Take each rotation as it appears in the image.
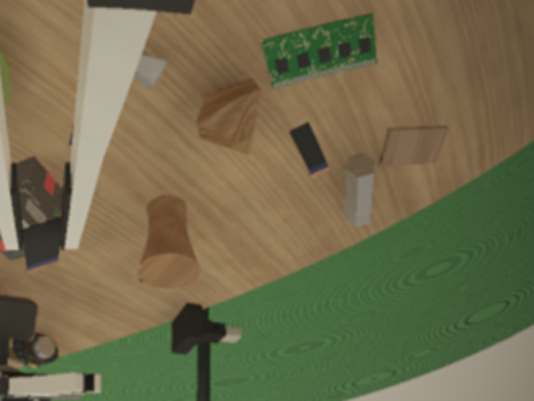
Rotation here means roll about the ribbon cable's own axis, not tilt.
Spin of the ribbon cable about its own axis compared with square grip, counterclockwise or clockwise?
Counterclockwise
